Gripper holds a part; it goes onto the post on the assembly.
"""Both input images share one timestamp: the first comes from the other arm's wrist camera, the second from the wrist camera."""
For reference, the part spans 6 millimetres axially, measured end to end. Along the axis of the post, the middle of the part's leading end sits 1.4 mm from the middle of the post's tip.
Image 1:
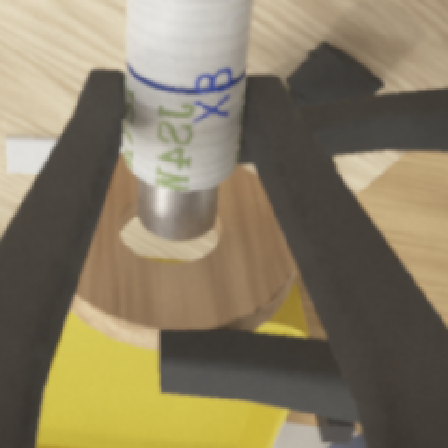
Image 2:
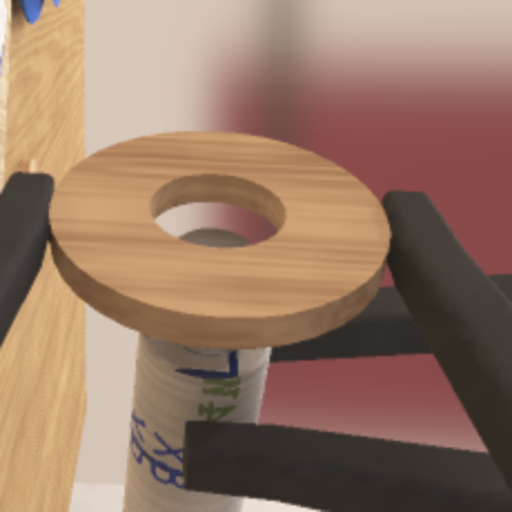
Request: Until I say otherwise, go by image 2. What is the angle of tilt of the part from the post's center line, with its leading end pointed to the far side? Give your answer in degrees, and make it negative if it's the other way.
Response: 1
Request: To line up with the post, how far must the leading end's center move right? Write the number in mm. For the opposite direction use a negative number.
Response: 0.5
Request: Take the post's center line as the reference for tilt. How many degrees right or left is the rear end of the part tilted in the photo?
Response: 2° left.
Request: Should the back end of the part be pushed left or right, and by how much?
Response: Right, 2°
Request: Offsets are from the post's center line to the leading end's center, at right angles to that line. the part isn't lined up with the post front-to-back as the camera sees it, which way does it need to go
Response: forward, toward the camera
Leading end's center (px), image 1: [169, 224]
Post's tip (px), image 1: [176, 220]
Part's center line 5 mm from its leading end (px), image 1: [168, 241]
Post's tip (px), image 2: [216, 249]
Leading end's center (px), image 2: [215, 237]
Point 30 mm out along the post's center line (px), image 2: [237, 90]
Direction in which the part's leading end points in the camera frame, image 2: [-0.02, 0.89, 0.46]
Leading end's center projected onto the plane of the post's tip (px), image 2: [214, 244]
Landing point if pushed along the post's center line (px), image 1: [169, 219]
